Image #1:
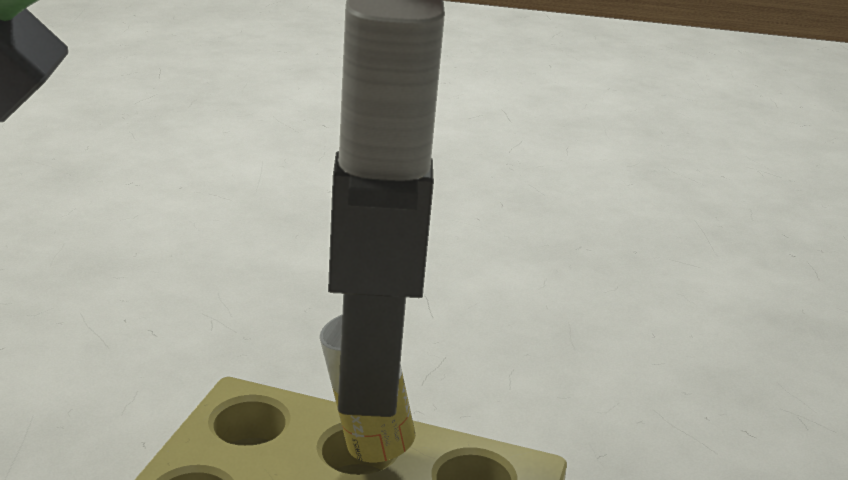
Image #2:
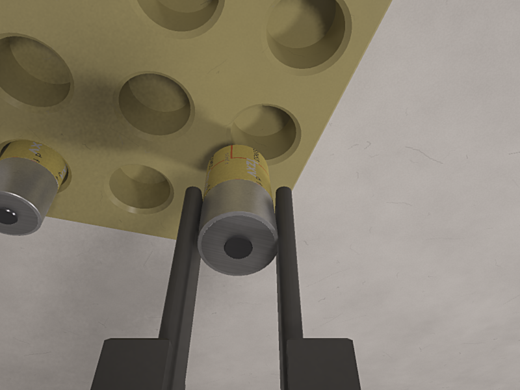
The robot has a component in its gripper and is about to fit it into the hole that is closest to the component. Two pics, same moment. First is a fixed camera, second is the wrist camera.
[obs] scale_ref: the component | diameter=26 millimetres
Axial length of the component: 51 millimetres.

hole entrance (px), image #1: (358, 446)
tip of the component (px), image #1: (381, 440)
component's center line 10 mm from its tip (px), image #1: (376, 418)
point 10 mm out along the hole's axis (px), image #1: (359, 426)
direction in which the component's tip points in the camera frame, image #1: [0.17, 0.87, 0.46]
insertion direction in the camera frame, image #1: [-0.04, 0.88, 0.47]
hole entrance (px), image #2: (263, 137)
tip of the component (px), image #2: (237, 172)
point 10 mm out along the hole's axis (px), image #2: (264, 150)
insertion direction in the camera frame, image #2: [-0.04, -0.68, 0.73]
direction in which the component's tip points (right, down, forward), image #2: [-0.05, -0.51, 0.86]
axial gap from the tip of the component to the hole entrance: 13.0 mm
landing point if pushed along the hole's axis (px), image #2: (237, 153)
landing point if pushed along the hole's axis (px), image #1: (380, 466)
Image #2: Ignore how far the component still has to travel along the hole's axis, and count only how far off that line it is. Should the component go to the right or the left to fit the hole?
It should go to the right.
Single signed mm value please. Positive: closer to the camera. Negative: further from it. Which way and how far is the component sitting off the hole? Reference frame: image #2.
-8.6
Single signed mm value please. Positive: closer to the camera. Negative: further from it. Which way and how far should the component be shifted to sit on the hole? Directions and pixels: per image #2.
8.6
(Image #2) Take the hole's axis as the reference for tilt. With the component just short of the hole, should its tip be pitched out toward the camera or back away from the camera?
Out toward the camera
